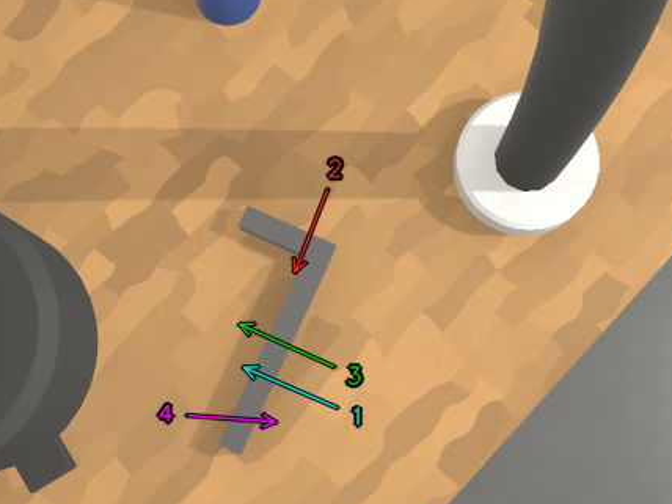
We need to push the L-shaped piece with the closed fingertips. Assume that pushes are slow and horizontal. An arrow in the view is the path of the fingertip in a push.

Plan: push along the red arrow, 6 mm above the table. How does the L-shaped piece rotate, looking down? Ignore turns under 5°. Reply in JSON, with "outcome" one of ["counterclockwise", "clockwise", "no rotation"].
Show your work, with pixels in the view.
The push goes from [327, 189] to [295, 272].
In the view, it goes mostly down.
The center of mass is at [278, 316].
The push's line passes through the center of mass.
Pushing down, through the center of mass, slides it with almost no turn.
Answer: {"outcome": "no rotation"}
